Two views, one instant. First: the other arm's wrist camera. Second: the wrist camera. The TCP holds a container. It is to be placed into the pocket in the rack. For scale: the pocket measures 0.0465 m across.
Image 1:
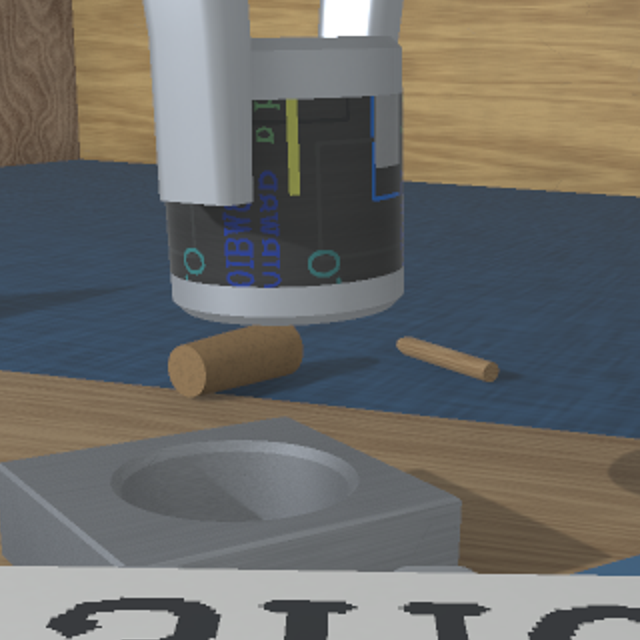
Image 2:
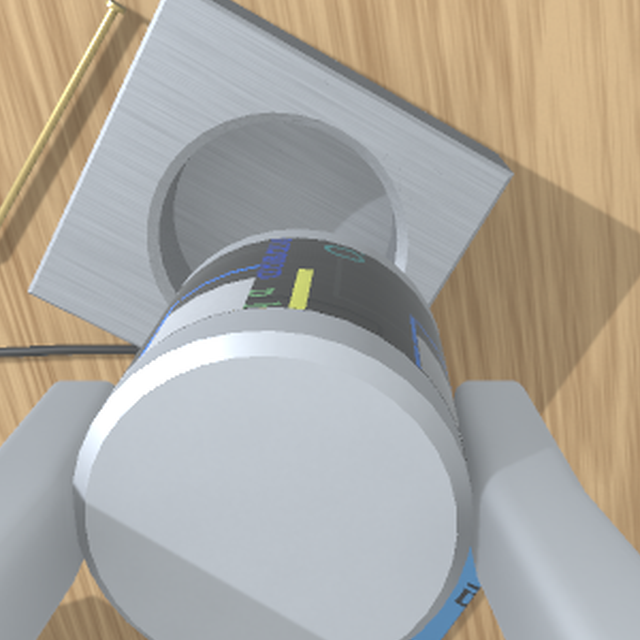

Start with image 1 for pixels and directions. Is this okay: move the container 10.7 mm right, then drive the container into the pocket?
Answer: No. That move goes the wrong way. Tilt the container's rear end 3 degrees right, pivoting on its leading end. Shift the container 10.7 mm left. Then guide it straight in.
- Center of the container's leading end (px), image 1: (289, 302)
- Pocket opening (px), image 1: (236, 477)
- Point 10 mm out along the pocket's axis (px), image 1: (235, 430)
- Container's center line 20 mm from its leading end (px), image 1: (285, 198)
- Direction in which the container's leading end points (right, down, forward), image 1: [0.02, 0.94, 0.35]
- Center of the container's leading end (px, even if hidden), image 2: (301, 363)
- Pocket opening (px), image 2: (277, 244)
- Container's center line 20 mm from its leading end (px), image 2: (291, 417)
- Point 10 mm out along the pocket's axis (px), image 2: (273, 260)
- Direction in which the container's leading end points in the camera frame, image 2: [0.03, -0.33, 0.94]
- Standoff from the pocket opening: 36.0 mm
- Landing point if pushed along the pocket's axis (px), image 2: (308, 288)
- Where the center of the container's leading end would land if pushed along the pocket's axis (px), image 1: (288, 476)

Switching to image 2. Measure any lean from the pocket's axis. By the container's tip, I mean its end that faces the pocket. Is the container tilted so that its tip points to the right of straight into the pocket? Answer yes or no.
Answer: yes

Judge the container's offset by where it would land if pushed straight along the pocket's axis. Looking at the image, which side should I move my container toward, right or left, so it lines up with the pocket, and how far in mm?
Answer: Left, 7.4 mm

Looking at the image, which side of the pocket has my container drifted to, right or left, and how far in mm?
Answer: Right, 7.4 mm
